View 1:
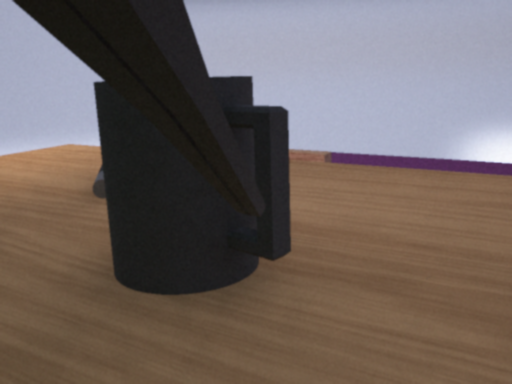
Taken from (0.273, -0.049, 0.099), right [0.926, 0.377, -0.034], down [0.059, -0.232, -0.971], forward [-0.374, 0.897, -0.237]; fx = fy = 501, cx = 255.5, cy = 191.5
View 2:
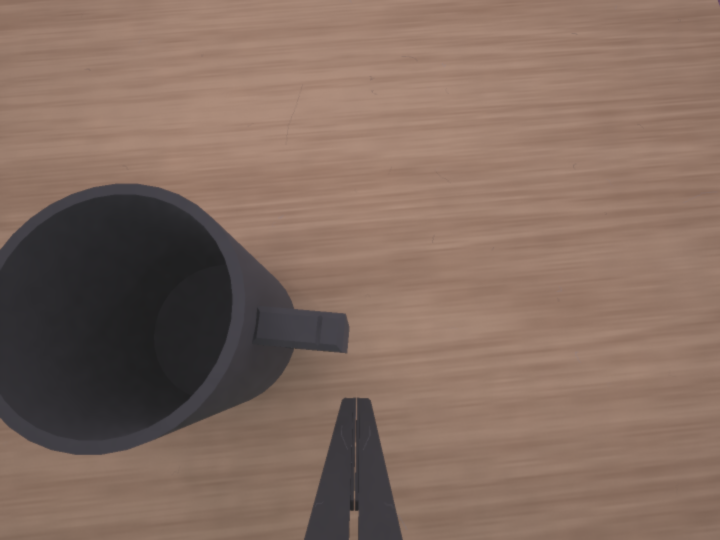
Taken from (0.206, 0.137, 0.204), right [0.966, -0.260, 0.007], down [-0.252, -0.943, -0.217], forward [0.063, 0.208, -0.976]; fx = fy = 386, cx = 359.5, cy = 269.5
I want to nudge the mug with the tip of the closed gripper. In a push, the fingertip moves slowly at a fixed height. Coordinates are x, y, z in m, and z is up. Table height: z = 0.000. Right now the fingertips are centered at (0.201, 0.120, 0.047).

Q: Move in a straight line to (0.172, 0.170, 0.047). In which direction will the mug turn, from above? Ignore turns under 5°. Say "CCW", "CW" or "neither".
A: CCW
